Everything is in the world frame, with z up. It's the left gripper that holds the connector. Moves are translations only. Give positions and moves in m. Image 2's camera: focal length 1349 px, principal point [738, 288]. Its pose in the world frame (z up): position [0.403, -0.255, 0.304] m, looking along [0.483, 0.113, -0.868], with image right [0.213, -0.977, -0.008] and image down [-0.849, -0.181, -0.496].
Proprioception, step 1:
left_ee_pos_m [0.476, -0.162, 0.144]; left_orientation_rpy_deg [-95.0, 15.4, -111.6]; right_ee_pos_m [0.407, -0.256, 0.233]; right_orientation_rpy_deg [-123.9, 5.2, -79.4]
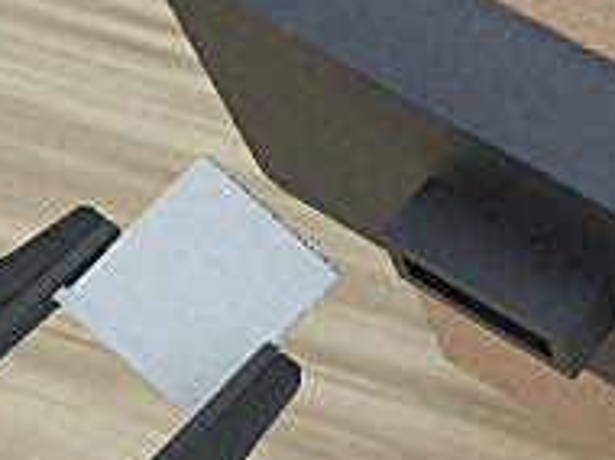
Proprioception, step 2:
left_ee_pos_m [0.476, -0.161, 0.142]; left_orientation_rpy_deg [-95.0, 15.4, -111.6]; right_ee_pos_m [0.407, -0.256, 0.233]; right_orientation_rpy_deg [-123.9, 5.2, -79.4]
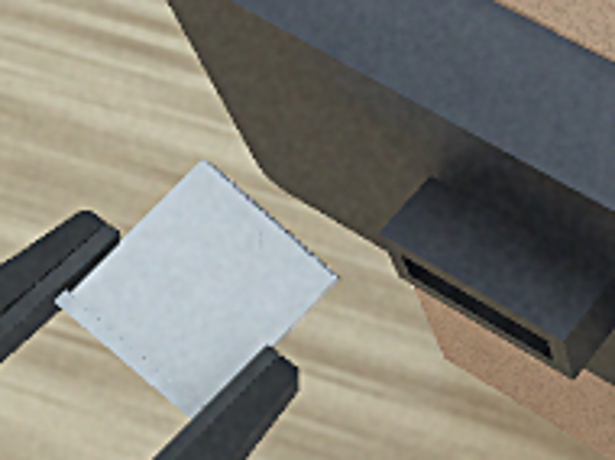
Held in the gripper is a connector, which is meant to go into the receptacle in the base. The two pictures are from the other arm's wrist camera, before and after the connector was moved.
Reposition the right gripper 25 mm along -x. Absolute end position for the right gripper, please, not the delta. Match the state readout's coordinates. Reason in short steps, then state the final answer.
Now at [0.407, -0.256, 0.233]
Move by [-0.025, 0.000, 0.000]
x: 0.407 - 0.025 = 0.382
y: -0.256 + 0.000 = -0.256
z: 0.233 + 0.000 = 0.233
Final answer: [0.382, -0.256, 0.233]
